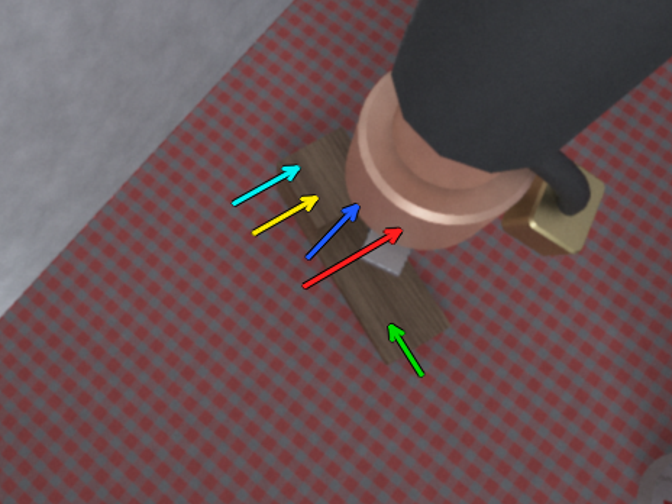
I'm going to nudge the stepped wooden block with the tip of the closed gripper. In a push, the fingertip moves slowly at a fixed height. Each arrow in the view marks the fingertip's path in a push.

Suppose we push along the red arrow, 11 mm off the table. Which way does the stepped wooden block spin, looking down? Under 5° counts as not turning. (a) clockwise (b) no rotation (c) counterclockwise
c

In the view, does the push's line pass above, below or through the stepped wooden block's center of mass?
Below it

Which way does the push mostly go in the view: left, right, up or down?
right

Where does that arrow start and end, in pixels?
From (304, 286) to (399, 230)
